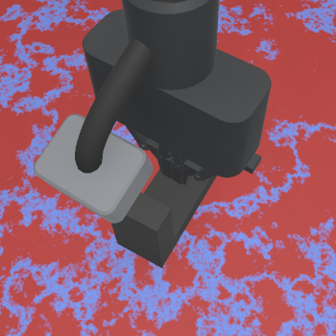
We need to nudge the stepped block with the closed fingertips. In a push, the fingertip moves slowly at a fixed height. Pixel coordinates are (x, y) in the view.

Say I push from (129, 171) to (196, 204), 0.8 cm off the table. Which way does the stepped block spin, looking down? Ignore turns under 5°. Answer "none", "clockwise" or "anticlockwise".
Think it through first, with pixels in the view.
In the view, it goes mostly right.
The center of mass is at (158, 210). Projected to the push's height, it's at (159, 217).
The push's line passes above the center of mass.
Pushing right, above the center of mass, turns it clockwise.
Answer: clockwise
